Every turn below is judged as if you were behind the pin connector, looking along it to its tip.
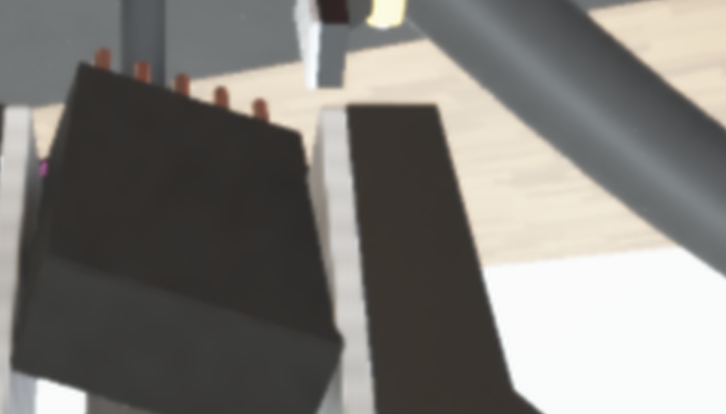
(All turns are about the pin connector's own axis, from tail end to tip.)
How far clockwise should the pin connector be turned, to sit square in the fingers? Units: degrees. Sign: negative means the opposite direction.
-19
